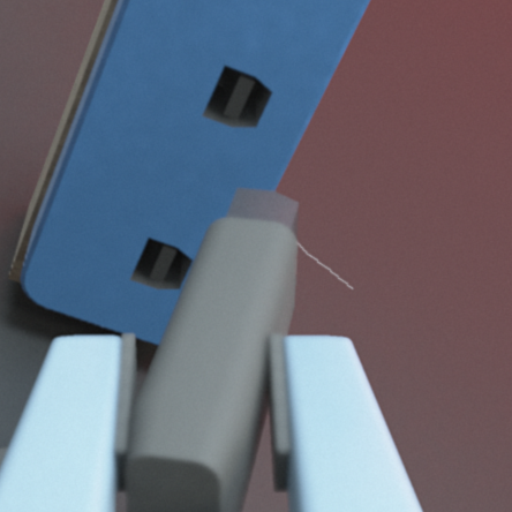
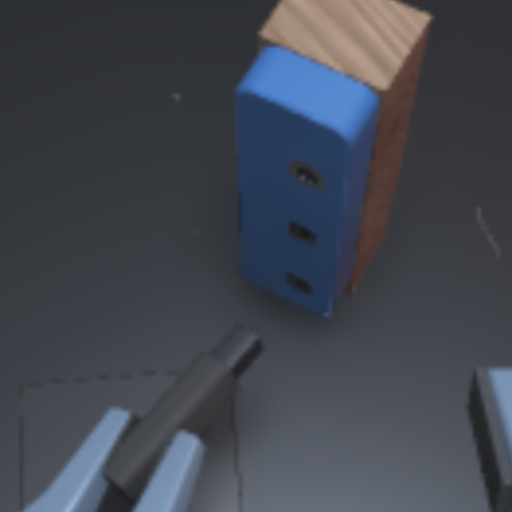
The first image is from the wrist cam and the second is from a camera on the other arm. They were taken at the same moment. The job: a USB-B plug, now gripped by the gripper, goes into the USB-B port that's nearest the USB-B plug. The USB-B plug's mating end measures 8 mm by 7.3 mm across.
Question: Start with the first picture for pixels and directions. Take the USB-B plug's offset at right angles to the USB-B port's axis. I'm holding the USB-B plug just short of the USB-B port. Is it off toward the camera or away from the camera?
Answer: It's off toward the camera.
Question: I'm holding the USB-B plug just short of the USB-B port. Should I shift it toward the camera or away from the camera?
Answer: I should shift it away from the camera.
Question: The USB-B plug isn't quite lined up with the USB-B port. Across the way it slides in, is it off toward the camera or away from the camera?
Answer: toward
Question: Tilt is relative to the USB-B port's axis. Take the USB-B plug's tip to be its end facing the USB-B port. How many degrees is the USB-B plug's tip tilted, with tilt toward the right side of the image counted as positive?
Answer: 9°
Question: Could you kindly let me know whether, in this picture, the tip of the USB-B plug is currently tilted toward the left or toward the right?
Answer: The tip is tilted toward the right.
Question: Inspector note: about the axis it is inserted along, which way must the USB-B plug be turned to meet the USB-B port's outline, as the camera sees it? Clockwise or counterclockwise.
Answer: clockwise
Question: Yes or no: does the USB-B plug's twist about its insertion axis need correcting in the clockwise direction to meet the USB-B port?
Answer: Yes
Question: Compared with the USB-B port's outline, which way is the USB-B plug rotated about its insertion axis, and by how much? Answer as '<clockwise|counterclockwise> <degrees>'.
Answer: counterclockwise 22
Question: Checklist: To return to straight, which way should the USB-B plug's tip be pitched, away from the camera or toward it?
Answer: The tip should be pitched 4° toward the camera.
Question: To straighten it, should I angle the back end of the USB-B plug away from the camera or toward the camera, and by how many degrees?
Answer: Away from the camera, 4 degrees
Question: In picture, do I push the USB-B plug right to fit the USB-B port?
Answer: No
